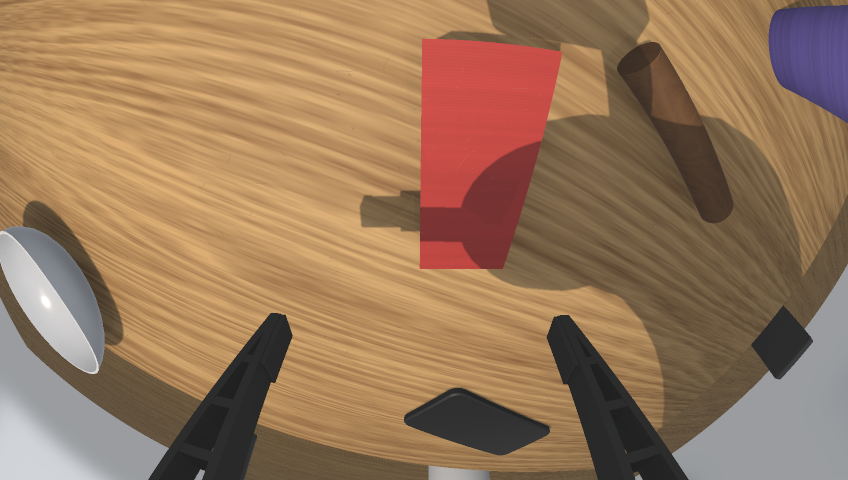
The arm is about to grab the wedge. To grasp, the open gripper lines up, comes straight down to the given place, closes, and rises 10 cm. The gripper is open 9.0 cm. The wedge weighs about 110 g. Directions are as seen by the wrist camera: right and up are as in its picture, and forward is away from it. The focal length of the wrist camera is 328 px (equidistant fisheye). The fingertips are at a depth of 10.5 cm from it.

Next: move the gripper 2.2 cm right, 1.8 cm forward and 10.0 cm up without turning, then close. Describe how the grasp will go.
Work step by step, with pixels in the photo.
Open fingertips: (366, 69) and (572, 81)
Their height above the table: 1.3 cm
Way in: clear.
The fingers overlap it by 2.8 cm from their tips.
Width at the pads: 4.7 cm
Once gripped, the pads press on it head-on.
Weight: about 110 g
Center of mass: (476, 141), 3.1 cm horizontally from the middle of where it's gripped
The pads can hold that.
Answer: It's held firmly, and lifts cleanly.

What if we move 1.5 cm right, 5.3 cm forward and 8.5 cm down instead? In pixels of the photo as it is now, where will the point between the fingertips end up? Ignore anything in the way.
(448, 445)

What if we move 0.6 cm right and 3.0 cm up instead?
(437, 238)
